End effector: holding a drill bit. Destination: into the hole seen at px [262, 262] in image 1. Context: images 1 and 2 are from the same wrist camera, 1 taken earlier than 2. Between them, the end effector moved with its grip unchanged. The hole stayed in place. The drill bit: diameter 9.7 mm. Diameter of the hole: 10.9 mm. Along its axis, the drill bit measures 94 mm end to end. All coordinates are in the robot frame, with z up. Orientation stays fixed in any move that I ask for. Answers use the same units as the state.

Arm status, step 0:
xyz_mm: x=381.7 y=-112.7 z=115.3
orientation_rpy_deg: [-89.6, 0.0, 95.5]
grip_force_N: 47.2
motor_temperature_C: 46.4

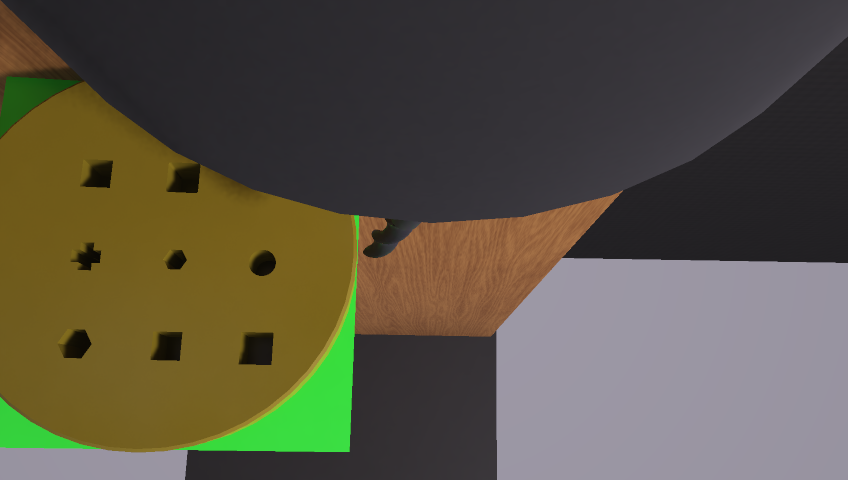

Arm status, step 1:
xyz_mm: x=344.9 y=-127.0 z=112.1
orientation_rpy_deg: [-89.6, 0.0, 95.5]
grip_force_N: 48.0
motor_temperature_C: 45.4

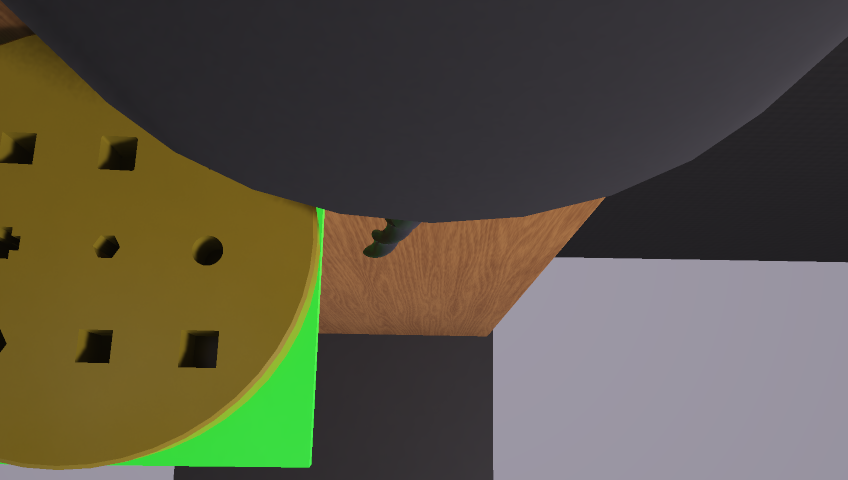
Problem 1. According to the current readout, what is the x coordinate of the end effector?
344.9

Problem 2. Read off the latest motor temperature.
45.4 C
